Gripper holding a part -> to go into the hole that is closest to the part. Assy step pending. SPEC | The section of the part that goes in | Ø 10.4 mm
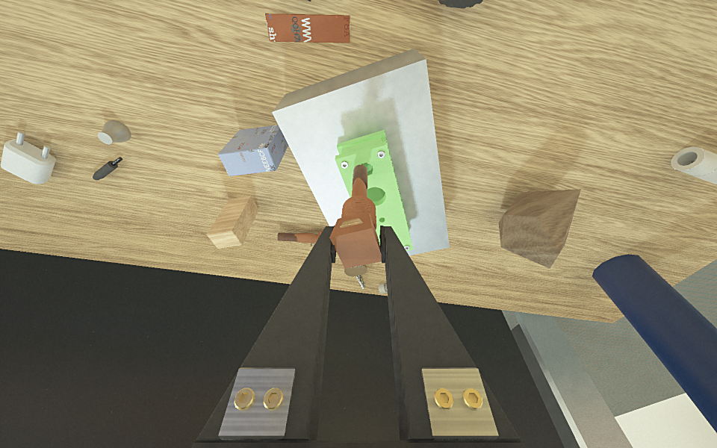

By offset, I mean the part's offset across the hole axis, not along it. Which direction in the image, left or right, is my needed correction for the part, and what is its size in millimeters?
Right, 3.9 mm

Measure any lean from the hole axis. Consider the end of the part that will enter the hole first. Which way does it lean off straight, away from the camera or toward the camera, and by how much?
Away from the camera, 2°

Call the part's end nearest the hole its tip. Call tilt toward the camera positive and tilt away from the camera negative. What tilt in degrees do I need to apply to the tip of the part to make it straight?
+2°

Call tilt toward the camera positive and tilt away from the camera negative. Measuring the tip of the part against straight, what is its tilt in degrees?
-2°
